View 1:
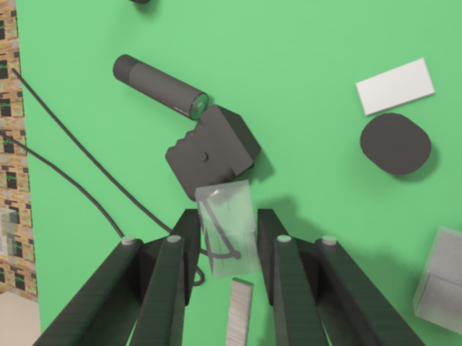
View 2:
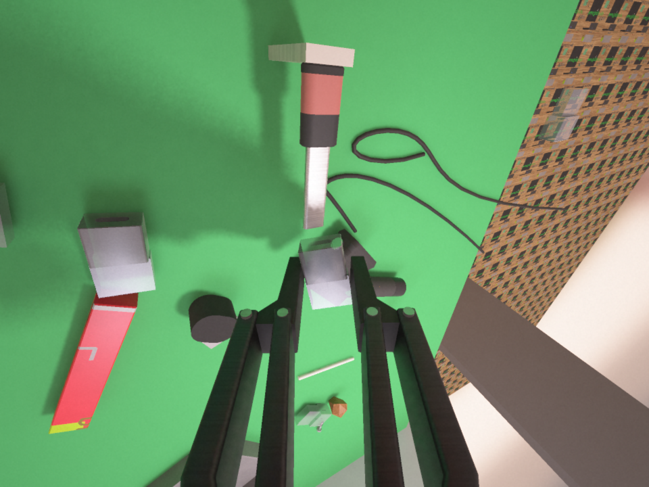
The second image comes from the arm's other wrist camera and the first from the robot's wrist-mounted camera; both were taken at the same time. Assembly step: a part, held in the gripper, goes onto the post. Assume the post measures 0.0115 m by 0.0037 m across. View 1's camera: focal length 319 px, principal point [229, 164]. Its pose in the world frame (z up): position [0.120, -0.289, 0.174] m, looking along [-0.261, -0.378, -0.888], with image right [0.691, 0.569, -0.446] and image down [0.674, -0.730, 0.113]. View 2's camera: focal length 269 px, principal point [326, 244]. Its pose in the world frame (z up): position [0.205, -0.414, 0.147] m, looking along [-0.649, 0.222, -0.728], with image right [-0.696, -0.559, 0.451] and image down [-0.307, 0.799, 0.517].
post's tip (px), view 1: [242, 281]
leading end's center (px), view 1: [236, 266]
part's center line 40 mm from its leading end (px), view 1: [222, 189]
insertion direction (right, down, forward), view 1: [-0.09, 0.98, 0.17]
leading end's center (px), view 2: [319, 242]
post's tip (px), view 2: [313, 226]
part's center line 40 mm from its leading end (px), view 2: [332, 300]
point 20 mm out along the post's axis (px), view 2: [311, 257]
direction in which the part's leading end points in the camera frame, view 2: [-0.17, -0.87, -0.46]
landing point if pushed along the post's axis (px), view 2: [321, 228]
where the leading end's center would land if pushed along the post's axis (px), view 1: [234, 282]

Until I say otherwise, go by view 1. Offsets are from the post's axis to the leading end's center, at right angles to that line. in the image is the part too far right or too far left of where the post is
too far left

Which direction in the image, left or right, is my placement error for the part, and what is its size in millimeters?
Left, 4 mm

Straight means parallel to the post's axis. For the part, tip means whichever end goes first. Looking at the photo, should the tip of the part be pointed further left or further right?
It should be pointed further left.

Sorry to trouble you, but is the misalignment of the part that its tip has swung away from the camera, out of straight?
Yes

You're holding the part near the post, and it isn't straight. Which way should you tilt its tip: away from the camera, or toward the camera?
toward

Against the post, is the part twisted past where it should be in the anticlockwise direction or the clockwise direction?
anticlockwise

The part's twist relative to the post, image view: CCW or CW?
CCW

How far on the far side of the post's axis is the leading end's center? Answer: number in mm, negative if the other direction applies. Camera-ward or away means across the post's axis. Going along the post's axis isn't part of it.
-2

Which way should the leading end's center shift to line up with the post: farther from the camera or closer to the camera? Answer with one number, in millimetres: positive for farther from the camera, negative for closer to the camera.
2

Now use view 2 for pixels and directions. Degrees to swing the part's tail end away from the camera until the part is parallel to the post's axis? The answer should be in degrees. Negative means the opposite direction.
5

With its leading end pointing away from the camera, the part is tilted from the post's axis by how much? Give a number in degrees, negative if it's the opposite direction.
5

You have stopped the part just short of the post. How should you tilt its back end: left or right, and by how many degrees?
Left, 15°
